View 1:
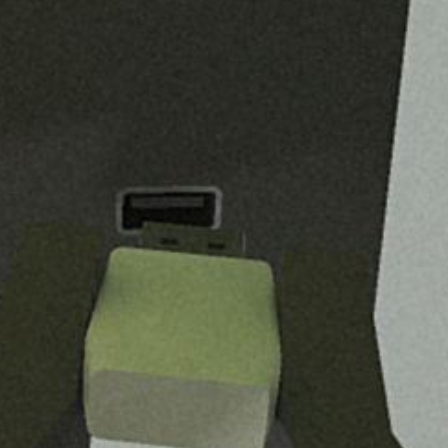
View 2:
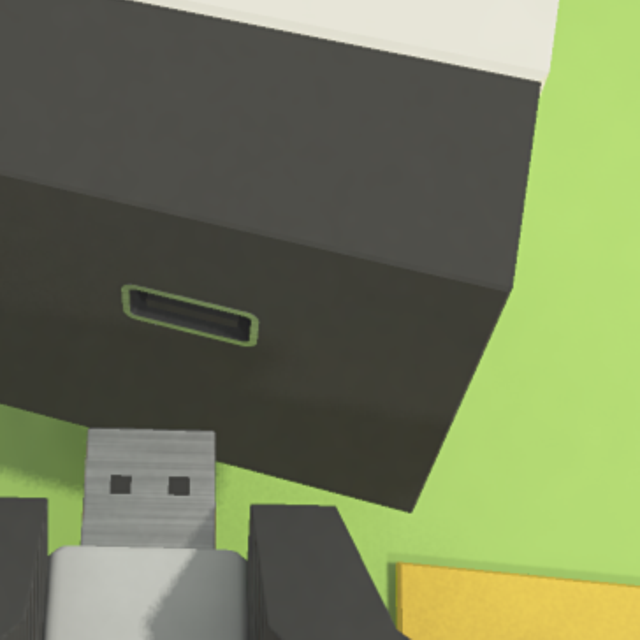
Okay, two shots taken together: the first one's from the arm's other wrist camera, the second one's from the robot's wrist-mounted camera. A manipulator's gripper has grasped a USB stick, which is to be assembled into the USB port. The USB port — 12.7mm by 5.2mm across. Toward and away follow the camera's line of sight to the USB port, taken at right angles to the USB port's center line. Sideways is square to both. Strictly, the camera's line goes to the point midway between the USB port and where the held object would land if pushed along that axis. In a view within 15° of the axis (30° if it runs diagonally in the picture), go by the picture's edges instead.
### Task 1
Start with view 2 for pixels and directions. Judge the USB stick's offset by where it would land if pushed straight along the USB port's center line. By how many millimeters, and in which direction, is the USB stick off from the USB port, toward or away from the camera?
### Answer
1 mm away from the camera
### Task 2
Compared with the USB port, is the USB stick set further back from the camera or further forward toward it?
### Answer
Further back
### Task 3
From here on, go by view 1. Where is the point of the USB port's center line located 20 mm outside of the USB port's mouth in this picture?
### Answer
(205, 270)
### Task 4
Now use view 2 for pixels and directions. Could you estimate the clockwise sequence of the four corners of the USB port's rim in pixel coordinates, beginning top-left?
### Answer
(128, 287), (252, 317), (249, 343), (130, 313)
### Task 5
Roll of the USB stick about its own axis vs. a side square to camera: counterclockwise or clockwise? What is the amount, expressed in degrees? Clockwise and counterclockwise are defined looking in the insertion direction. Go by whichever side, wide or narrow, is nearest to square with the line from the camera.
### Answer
0 degrees
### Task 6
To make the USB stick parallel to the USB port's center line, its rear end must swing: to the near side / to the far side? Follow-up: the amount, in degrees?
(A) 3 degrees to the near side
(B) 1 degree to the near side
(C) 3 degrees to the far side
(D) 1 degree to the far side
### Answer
C
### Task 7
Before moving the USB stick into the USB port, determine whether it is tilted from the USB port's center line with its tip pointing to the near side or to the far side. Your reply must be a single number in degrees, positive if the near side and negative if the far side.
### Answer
-3
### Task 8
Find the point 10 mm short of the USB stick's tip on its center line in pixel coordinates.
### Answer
(148, 540)
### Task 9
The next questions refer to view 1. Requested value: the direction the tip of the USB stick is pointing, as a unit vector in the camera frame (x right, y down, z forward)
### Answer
[0.08, -0.27, 0.96]
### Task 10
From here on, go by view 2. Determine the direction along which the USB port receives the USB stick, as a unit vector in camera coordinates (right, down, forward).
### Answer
[0.28, -0.79, 0.55]
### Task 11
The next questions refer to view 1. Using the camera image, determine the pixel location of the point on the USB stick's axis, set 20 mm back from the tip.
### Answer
(185, 318)
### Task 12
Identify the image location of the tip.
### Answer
(192, 243)
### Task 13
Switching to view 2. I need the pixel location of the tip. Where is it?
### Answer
(151, 438)
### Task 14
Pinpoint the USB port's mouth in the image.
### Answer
(189, 315)
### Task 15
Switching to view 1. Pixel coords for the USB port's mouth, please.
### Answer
(169, 210)
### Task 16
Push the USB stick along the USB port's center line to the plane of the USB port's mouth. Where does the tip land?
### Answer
(169, 205)
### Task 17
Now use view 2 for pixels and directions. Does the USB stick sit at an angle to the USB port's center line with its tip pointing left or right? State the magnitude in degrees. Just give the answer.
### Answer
15 degrees left
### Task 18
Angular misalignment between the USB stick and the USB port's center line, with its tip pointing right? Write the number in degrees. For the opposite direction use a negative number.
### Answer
-15
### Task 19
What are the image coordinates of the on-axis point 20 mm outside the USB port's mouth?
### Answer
(131, 497)
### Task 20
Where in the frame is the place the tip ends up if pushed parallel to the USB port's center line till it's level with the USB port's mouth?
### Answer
(189, 319)
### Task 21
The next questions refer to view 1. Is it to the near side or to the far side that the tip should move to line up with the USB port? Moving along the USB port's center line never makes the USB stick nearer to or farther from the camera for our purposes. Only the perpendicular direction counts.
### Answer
Far side
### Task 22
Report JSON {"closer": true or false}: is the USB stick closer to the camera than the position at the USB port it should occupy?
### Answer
{"closer": true}
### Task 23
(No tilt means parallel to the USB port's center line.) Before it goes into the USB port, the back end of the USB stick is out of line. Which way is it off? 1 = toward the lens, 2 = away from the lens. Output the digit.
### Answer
1
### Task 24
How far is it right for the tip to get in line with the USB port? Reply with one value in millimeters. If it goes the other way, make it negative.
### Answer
0
